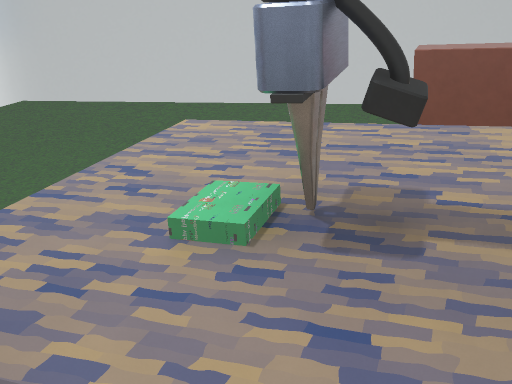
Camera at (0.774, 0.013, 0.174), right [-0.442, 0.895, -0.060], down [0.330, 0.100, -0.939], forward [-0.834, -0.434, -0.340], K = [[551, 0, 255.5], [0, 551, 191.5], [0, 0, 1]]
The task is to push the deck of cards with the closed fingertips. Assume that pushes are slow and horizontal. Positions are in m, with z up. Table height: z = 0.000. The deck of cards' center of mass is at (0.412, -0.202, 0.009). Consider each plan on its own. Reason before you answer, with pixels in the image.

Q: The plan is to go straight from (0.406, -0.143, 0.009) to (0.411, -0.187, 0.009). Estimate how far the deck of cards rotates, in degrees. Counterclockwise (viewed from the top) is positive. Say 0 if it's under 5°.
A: Center of mass: (228, 209)
Path: (297, 215) to (245, 211)
Looking along the push, its line passes 0.001 m left of the center of mass.
That leaves almost no lever to turn it.
Answer: 0

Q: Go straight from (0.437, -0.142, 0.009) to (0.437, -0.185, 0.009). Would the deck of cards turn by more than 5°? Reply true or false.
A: Center of mass: (228, 209)
Path: (283, 230) to (232, 223)
Looking along the push, its line passes 0.024 m left of the center of mass.
Pushing on the left turns it clockwise.
Answer: true

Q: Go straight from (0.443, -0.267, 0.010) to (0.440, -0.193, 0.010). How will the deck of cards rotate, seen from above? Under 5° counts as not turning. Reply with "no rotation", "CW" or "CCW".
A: Center of mass: (228, 209)
Path: (140, 212) to (220, 222)
Looking along the push, its line passes 0.028 m right of the center of mass.
Pushing on the right turns it counterclockwise.
Answer: CCW
